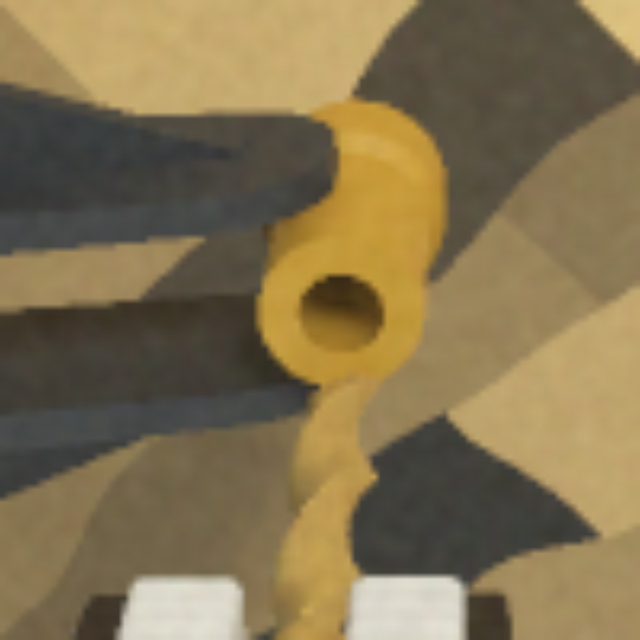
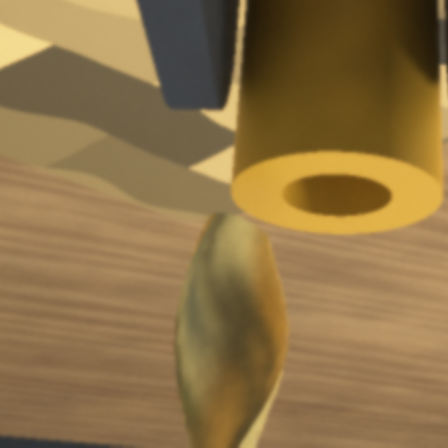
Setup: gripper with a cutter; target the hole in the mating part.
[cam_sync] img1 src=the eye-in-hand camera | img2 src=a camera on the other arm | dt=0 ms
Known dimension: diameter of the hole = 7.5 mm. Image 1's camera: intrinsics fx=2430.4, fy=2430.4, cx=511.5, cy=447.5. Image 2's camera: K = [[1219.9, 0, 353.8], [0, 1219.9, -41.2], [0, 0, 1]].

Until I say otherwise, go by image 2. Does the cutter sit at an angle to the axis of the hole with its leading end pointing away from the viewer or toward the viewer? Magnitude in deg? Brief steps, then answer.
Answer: Leading end at (239, 232)
10 mm back along its center line: (227, 388)
If it were straight, that would be at (227, 388)
The difference has a component of 0.0 px toward the viewer
At about 4.09 px/mm, that's 0.0 / 4.09 = 0.0 mm
Its rear end leans asin(0.0 / 10) = 0° that way
Answer: 0 degrees
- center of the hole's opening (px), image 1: (341, 314)
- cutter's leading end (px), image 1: (342, 395)
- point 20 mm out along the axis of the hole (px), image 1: (328, 416)
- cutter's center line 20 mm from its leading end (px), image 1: (329, 504)
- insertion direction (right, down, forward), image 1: [-0.01, -0.45, 0.89]
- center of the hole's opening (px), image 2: (337, 195)
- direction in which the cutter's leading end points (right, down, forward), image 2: [0.02, -0.84, 0.55]
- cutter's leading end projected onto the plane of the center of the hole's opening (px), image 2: (242, 190)
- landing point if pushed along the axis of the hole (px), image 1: (344, 380)

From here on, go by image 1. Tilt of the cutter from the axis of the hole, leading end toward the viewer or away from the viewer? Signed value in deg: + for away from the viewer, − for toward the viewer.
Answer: 0
